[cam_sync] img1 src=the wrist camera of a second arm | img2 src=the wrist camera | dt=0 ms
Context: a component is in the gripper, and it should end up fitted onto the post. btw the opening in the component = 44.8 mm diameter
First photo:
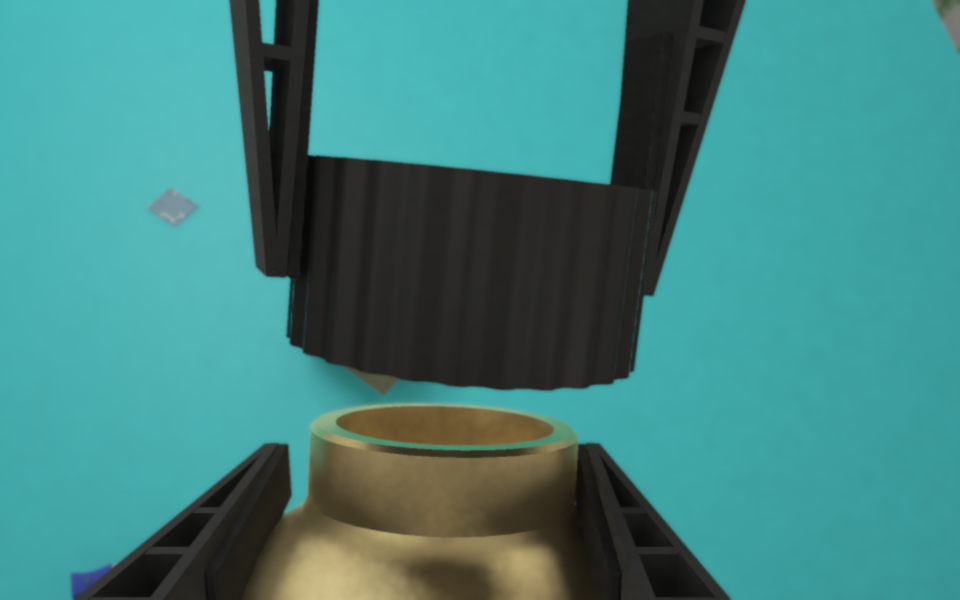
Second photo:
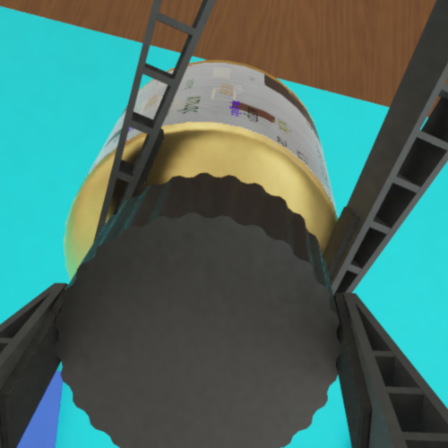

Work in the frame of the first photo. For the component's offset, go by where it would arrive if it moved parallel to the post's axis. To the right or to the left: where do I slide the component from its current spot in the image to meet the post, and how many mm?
To the left, 2.0 mm
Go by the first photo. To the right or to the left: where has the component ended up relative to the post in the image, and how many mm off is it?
To the right, 2.0 mm
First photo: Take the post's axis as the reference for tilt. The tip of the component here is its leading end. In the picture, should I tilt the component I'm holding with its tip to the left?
No
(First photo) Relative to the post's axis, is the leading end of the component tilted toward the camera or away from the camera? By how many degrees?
away, 6.4 deg
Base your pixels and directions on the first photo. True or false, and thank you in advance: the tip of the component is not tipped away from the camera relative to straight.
False
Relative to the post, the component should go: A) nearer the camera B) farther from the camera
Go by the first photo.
B
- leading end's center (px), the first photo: [461, 346]
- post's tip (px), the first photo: [445, 423]
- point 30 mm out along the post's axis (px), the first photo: [453, 241]
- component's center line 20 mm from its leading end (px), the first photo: [475, 208]
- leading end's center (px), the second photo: [207, 288]
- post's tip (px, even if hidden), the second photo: [195, 311]
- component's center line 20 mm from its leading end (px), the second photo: [199, 335]
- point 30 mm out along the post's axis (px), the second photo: [182, 397]
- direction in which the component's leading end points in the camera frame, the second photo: [0.02, -0.28, 0.96]
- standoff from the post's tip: 14.1 mm
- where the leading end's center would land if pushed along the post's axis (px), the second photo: [211, 255]
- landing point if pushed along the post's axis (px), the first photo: [457, 442]
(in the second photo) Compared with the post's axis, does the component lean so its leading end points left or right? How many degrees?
right, 1.2 deg
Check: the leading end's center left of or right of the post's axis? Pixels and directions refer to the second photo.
right
